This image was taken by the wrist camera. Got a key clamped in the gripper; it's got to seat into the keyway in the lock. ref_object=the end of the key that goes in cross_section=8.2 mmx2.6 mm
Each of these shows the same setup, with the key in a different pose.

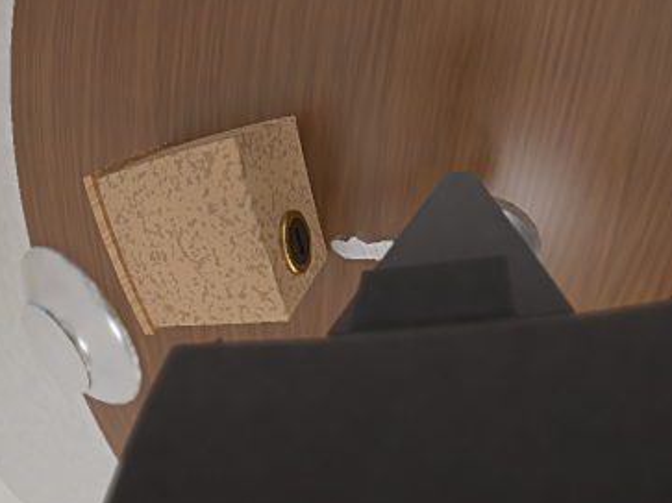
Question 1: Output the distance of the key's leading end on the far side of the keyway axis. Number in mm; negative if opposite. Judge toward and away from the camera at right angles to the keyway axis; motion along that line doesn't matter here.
0

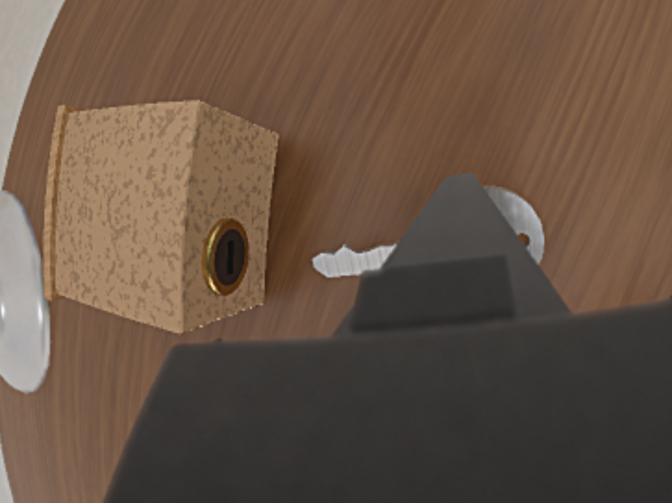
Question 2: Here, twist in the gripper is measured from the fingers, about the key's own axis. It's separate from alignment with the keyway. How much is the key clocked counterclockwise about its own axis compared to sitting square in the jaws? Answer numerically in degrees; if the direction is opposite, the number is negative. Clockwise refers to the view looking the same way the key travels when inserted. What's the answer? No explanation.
-17
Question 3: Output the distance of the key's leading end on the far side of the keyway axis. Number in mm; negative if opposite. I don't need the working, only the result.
11

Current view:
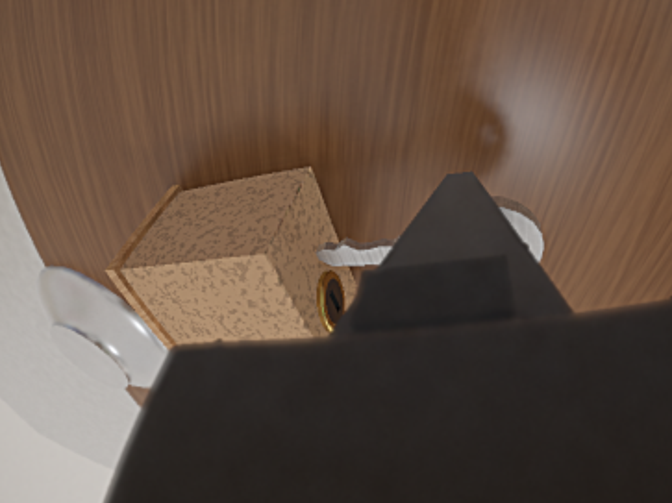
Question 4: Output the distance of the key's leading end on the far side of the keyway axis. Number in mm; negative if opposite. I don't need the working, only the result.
-18

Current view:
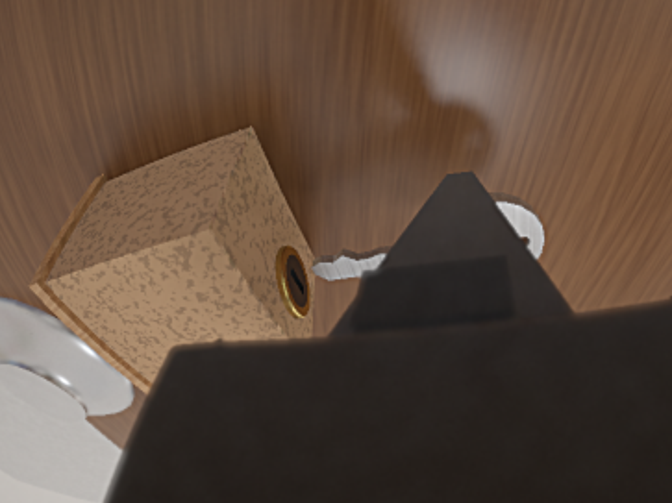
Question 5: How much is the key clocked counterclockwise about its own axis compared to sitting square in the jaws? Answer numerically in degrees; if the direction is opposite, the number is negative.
7
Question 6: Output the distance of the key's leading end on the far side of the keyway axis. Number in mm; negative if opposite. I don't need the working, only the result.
-2

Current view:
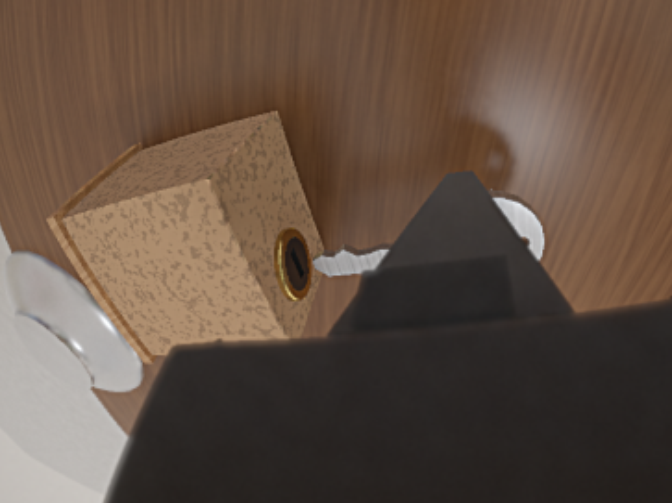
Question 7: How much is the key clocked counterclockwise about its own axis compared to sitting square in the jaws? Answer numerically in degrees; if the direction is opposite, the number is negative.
0
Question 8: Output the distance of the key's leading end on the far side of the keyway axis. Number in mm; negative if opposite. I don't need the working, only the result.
0

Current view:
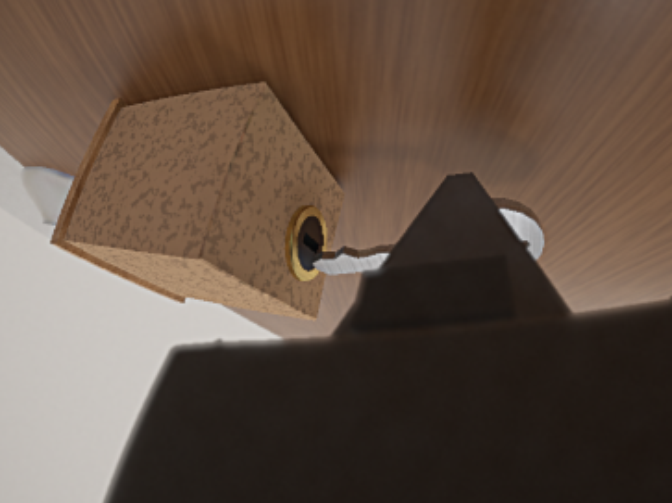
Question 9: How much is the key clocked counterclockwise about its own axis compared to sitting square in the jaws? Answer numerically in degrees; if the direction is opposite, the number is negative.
14
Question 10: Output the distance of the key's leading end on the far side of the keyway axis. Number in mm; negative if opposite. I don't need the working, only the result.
2

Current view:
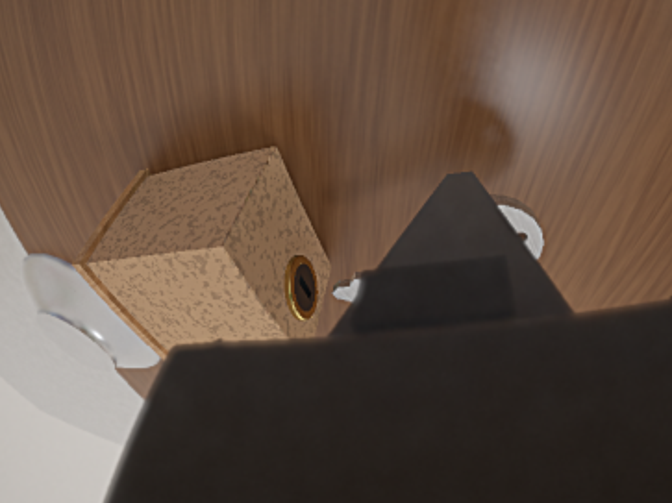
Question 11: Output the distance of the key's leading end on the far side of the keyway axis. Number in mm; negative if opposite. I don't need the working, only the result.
-4

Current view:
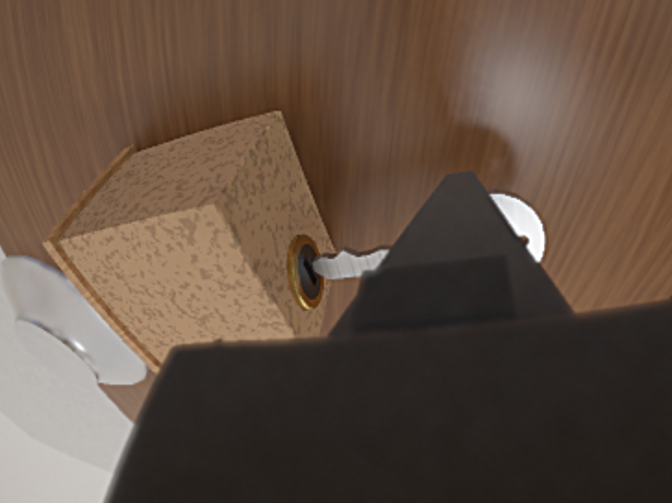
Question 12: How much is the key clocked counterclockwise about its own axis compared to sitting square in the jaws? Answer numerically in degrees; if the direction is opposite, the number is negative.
-6
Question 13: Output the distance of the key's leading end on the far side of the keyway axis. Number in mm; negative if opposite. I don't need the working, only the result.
2
